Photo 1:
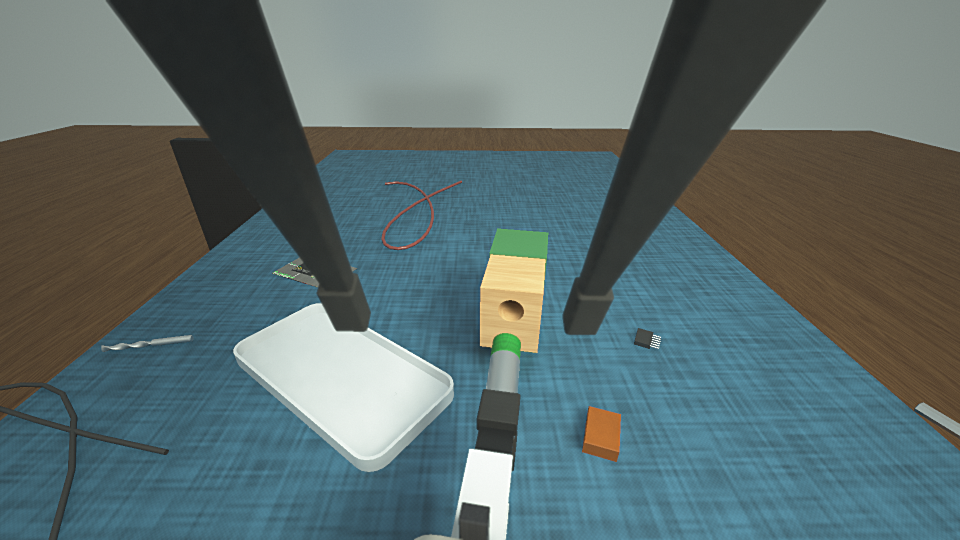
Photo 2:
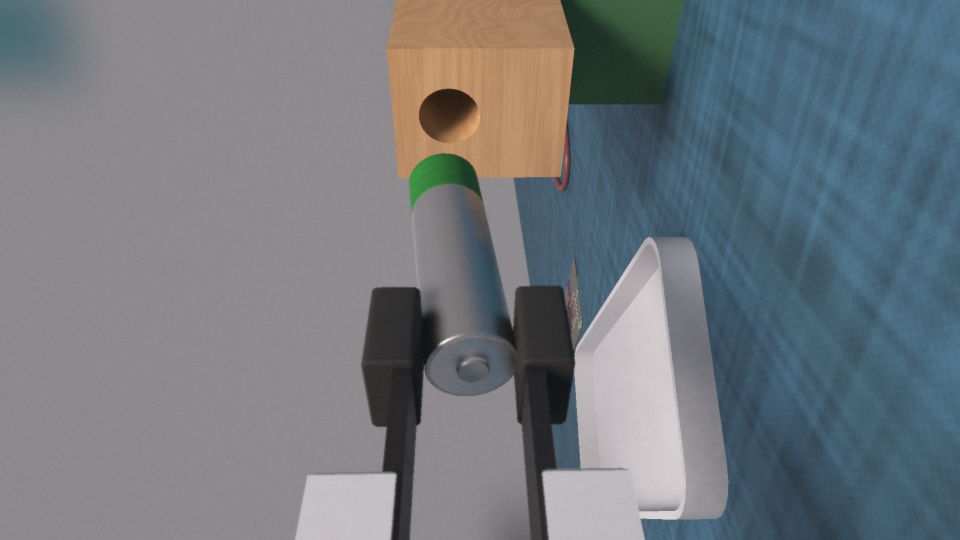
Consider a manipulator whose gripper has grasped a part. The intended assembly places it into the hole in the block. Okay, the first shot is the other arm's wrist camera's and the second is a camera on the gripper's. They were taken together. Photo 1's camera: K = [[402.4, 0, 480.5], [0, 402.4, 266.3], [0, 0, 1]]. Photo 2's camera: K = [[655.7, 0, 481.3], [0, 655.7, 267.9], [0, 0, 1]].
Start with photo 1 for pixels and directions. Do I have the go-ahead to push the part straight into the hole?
Not yet. Swing the part's rear end 3° left and 6° towards the camera, pivoting on its tip. Move the part 0.9 mm left and 1.1 mm away from the camera. Then slide it straight in.
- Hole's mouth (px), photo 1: (511, 310)
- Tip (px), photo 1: (506, 342)
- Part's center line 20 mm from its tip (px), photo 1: (504, 366)
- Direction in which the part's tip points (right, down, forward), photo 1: [0.13, -0.58, 0.80]
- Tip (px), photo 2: (443, 182)
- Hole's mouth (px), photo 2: (449, 116)
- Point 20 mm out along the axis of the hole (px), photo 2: (448, 152)
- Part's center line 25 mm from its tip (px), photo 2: (452, 239)
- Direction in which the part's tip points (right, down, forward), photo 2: [-0.13, -0.64, 0.75]
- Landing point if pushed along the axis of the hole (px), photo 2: (445, 113)
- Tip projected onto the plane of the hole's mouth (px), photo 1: (512, 309)
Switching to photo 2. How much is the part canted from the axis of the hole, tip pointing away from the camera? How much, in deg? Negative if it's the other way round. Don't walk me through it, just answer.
+2
